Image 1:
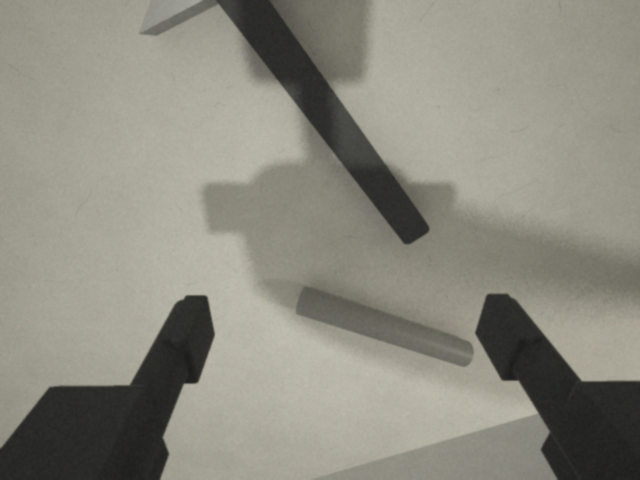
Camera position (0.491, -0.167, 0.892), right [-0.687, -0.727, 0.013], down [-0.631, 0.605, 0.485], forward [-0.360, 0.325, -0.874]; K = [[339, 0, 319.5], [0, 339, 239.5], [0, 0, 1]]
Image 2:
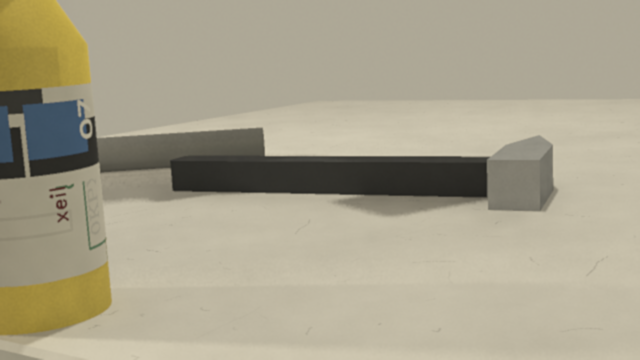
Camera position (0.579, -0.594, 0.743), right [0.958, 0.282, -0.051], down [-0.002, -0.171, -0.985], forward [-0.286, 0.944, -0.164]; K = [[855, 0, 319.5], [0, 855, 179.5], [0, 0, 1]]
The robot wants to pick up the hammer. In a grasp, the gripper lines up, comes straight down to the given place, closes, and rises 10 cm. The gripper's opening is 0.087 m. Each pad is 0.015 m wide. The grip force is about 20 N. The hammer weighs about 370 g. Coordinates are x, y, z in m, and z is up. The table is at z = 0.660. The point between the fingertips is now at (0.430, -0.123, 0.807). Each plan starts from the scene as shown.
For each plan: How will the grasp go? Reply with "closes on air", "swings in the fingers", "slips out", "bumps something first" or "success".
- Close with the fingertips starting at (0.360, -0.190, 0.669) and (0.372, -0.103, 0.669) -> swings in the fingers
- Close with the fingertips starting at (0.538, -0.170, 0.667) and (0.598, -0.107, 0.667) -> bumps something first
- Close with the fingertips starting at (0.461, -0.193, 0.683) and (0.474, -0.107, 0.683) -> closes on air
